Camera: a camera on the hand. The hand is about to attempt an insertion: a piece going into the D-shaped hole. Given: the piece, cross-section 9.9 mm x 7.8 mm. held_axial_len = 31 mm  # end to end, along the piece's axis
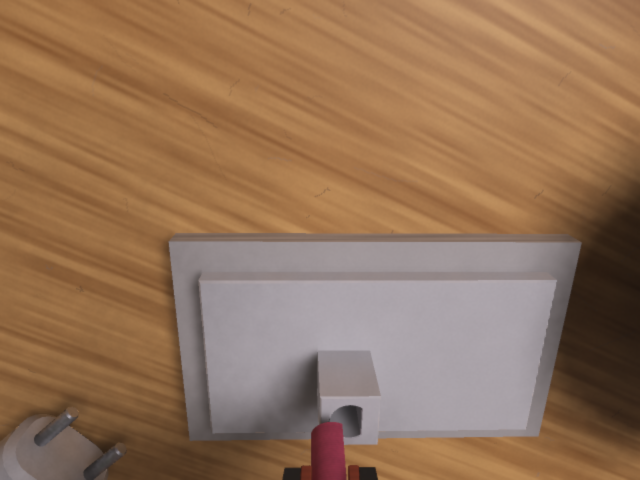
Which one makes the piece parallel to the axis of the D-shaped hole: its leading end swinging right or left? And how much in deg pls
left, 1°
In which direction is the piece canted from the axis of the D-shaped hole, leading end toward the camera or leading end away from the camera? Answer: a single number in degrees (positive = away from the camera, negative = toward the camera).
-12
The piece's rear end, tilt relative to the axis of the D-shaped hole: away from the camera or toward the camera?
away
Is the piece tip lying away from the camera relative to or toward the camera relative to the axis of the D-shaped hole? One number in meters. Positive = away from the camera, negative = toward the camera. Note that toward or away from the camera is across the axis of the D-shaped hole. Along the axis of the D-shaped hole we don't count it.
0.0010
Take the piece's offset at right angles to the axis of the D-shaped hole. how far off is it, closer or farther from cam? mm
farther, 1.0 mm
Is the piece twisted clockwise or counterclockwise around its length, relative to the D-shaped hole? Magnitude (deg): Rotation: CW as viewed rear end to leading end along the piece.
counterclockwise, 2°
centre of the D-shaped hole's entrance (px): [349, 422]
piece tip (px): [330, 434]
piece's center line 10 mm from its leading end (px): [332, 473]
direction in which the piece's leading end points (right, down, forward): [-0.03, -0.53, 0.85]
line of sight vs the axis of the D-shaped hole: 42°
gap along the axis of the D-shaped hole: 0.0024 m
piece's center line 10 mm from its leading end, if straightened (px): [333, 467]
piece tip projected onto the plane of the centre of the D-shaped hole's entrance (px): [330, 427]
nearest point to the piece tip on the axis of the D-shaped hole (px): [350, 429]
